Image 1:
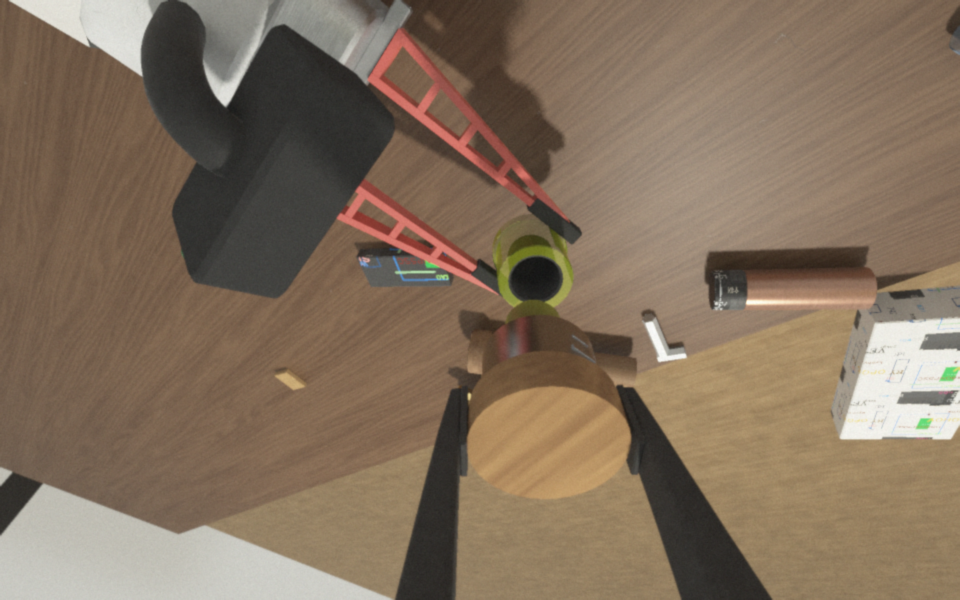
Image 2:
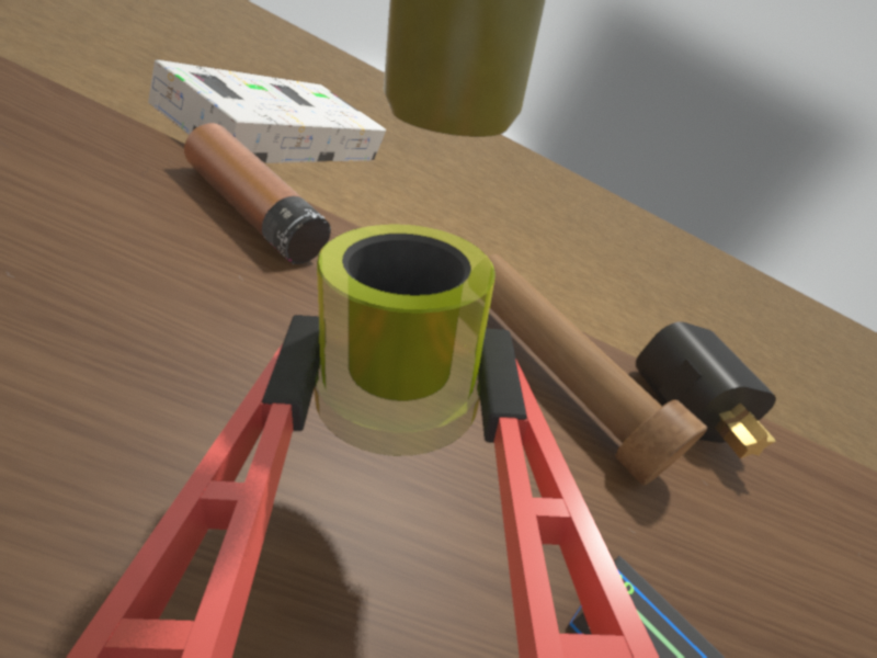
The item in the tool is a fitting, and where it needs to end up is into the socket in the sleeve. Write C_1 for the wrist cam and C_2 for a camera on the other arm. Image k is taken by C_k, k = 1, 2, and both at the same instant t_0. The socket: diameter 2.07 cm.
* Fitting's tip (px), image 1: (532, 319)
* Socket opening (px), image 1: (535, 280)
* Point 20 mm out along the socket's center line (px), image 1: (541, 305)
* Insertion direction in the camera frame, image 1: [0.00, -0.51, 0.86]
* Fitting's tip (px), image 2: (450, 118)
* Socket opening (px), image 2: (407, 261)
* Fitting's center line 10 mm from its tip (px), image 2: (460, 42)
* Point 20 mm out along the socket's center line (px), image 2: (415, 146)
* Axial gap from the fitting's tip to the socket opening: 24.9 mm
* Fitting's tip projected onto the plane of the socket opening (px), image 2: (434, 265)
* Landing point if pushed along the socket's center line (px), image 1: (526, 287)
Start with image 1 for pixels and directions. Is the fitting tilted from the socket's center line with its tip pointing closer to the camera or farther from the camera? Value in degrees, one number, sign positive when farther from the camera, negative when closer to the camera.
-1
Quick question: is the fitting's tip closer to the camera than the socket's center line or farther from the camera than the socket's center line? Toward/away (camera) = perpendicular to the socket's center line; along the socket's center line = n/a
Farther
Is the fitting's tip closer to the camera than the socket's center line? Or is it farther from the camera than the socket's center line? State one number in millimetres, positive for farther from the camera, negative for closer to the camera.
+2.4
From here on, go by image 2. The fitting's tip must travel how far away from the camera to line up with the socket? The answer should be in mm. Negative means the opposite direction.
+0.7
